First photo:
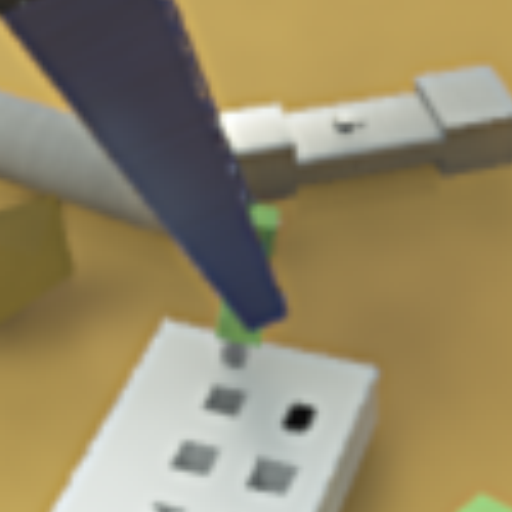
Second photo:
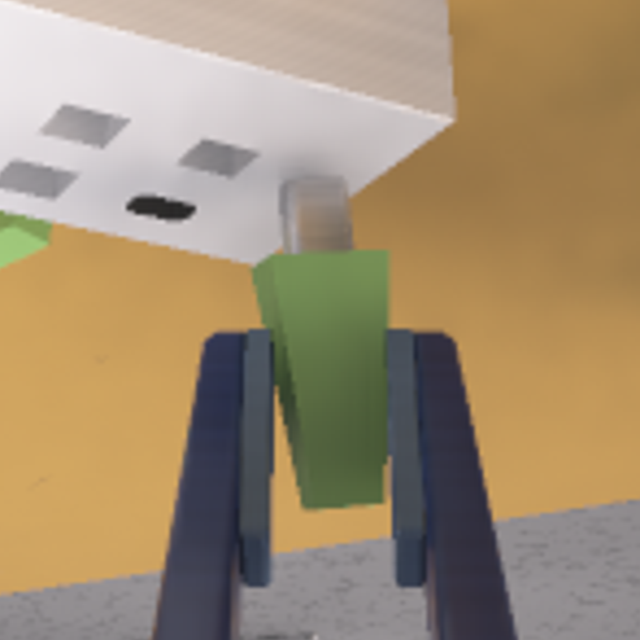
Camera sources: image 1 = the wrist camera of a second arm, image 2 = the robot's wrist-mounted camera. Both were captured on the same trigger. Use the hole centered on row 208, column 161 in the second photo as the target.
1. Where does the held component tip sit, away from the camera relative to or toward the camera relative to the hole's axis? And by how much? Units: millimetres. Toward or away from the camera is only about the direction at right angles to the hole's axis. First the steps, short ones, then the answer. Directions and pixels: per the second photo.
The second photo: leading end at x=312, y=183, hole at x=161, y=208
The first photo: leading end at x=233, y=357, hole at x=299, y=418
Let g be the gap along the axis, d the offset away from the second photo's camera, and s the offset to the right in the second photo
s ≈ 14.7 mm
In the second photo it looks -2.9 mm out along the axis: 0.92 g + 0.4 d - 0.02 s = -2.9
In the first photo it looks -11.1 mm across the axis (right is positive): 0.99 d - 0.13 s = -11.1
Solving: g = 1.2 mm, d = -9.3 mm
Answer: Toward, 9.3 mm
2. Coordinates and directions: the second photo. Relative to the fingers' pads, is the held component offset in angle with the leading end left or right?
Left
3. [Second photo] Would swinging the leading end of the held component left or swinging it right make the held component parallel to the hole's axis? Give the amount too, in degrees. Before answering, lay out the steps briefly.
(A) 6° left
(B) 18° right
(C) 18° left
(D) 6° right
Leading end at x=312, y=183
20 mm back along its center line: x=334, y=407
If it were straight, that would be at x=314, y=398
The difference has a component of 22.5 px right
At about 11.28 px/mm, that's 22.5 / 11.28 = 2.0 mm
Its back end leans asin(2.0 / 20) = 6° that way, so its leading end points left
Answer: D
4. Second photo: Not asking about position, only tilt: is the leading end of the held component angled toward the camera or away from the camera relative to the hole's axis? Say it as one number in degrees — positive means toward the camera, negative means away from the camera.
13
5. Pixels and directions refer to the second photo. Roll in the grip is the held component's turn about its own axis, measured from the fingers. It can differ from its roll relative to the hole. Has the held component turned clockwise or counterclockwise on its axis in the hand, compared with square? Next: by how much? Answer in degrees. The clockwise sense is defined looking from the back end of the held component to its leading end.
Can't tell exactly from this view: probably between 25° clockwise and 6° counterclockwise. I'd look again from closer, or from another side.
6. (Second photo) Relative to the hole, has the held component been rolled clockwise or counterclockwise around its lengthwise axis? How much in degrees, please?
Can't tell exactly from this view: probably between 2° clockwise and 29° counterclockwise. A closer look or another angle would help.
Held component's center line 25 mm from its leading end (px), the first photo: x=260, y=233
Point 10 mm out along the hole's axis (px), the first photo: x=299, y=374
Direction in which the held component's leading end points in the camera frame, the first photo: [-0.18, 0.83, 0.52]
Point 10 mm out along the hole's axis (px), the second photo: x=156, y=306
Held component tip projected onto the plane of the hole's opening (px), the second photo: x=312, y=171
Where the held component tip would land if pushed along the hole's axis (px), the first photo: x=233, y=362
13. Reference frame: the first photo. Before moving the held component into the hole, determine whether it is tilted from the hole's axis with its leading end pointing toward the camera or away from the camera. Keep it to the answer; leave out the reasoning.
Toward
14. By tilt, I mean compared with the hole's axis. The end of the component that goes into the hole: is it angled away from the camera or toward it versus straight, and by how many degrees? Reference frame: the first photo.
Toward the camera, 7°
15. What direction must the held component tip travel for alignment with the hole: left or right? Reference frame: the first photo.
Right
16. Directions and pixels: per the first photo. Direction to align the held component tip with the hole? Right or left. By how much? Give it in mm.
Right, 10.7 mm
